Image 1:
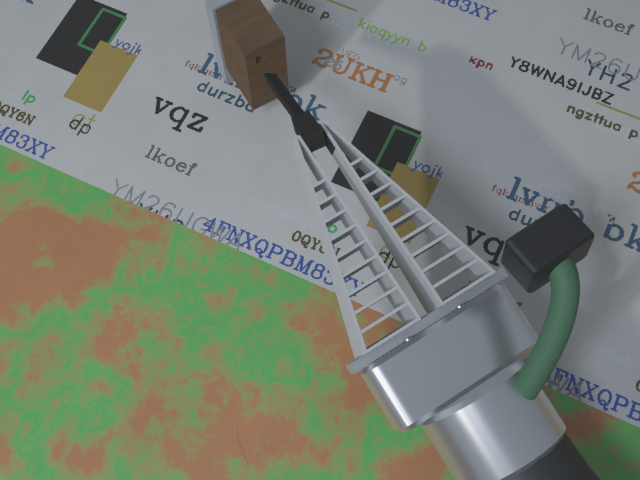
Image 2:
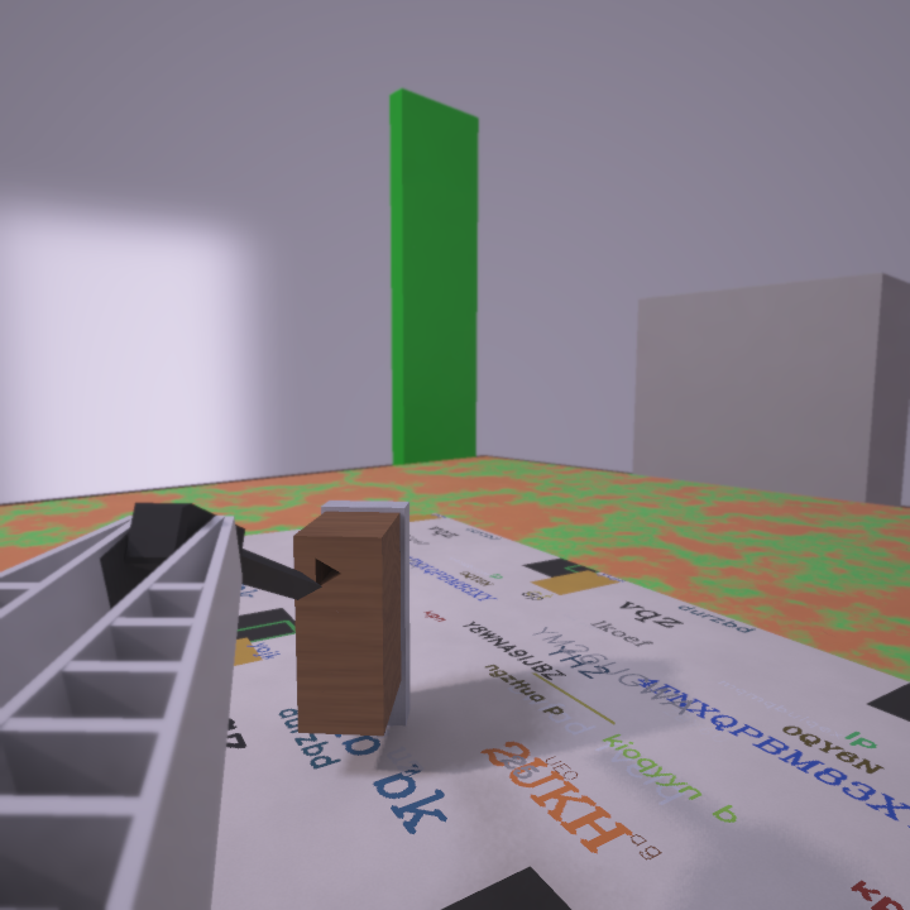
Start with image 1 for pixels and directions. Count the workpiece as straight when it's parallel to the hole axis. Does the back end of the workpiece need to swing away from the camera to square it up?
Yes
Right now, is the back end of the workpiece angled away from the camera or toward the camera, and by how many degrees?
Toward the camera, 25 degrees
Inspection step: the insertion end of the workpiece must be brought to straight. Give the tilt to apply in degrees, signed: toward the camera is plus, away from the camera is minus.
25°
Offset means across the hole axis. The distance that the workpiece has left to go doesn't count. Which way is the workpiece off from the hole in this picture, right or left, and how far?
Left, 1.3 mm
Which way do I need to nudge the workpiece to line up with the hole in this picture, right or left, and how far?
Right, 1.3 mm
